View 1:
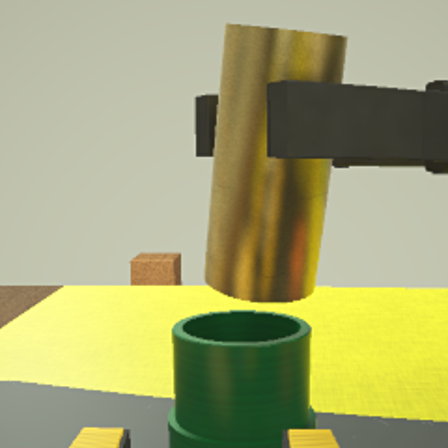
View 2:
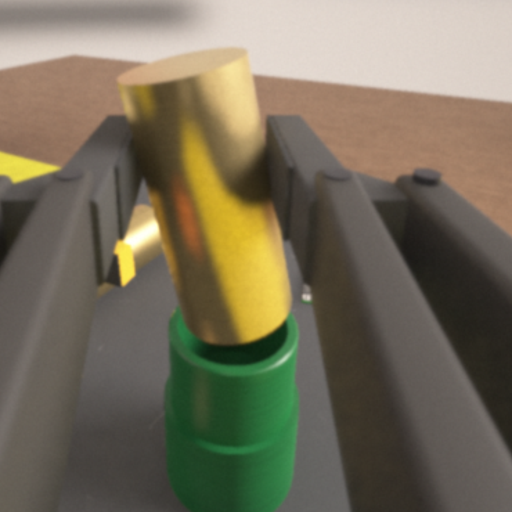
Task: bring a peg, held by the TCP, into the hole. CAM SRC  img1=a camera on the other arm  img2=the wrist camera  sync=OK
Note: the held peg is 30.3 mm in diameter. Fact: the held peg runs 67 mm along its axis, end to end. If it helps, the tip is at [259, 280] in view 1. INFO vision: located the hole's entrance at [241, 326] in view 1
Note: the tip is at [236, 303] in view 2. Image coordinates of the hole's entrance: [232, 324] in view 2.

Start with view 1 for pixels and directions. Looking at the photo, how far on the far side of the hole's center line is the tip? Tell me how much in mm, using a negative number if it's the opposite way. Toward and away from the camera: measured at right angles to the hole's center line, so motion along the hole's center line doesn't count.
+3.0
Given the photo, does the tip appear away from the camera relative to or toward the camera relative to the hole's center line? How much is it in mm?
Away, 3.0 mm
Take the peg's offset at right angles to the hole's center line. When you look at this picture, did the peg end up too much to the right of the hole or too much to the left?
right
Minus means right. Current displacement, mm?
-4.9 mm
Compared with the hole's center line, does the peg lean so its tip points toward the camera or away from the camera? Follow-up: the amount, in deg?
Away, 11 deg
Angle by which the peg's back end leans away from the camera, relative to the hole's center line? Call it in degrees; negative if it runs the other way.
-11
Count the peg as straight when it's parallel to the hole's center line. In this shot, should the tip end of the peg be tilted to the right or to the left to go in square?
It should be tilted to the right.
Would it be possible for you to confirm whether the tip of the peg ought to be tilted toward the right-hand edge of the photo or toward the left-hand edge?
It ought to be tilted toward the right-hand edge.
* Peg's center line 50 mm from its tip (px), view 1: [279, 96]
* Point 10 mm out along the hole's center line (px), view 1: [241, 289]
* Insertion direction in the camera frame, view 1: [0.00, 0.97, 0.25]
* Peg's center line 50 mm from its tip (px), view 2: [197, 134]
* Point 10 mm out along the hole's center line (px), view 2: [233, 296]
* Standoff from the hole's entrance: 11.9 mm
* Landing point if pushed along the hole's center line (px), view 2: [235, 338]
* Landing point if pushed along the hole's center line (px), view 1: [259, 323]
